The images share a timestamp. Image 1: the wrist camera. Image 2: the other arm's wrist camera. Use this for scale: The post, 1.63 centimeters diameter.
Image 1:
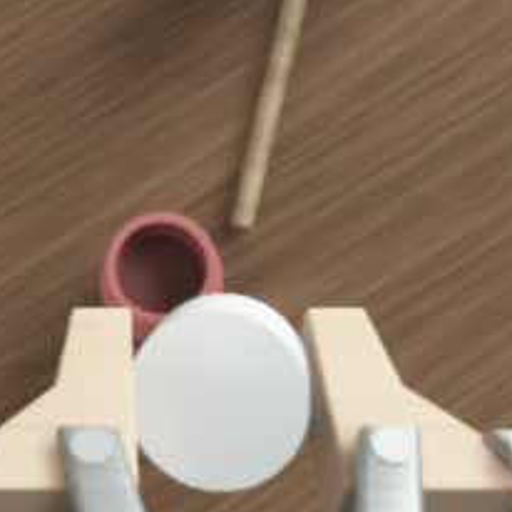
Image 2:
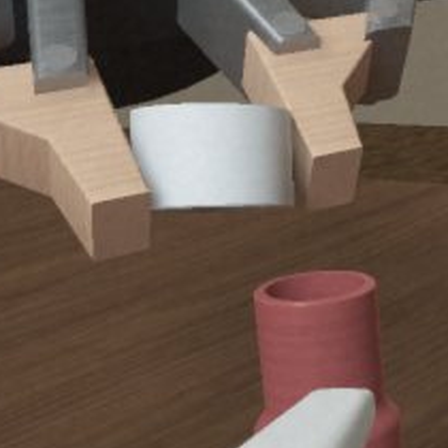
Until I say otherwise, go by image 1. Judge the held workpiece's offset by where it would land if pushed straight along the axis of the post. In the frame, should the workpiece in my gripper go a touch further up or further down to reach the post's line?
up
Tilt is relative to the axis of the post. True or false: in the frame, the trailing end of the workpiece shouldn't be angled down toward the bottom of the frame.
True
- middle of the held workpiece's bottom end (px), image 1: (225, 375)
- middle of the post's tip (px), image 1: (161, 267)
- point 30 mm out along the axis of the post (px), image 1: (161, 242)
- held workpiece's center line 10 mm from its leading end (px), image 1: (218, 393)
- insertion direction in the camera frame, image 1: [0.07, 0.18, 0.98]
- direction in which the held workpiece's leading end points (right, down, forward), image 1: [0.21, -0.03, 0.98]
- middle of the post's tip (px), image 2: (315, 286)
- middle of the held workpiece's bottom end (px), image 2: (214, 209)
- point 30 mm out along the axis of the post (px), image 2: (294, 64)
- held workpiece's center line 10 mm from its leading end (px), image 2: (212, 138)
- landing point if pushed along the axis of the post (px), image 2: (221, 274)
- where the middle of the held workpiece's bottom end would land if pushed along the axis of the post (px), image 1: (220, 374)
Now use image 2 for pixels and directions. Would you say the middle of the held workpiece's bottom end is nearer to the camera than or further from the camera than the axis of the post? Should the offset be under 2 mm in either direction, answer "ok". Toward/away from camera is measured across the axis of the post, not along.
further
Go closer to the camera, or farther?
Closer.
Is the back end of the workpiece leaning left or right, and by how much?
Right, 4.2°
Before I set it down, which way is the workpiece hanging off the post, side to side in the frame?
Left
